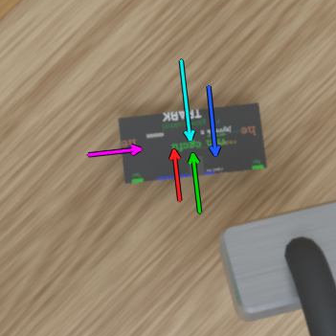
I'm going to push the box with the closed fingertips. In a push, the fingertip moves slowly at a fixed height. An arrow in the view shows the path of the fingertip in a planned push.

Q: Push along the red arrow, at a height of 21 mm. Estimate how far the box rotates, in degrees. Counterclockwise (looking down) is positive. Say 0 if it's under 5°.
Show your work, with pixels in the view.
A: The push goes from (179, 200) to (174, 150).
In the view, it goes mostly up.
The center of mass is at (191, 143).
The push's line passes left of the center of mass.
Pushing up, left of the center of mass, turns it clockwise.
Answer: -22
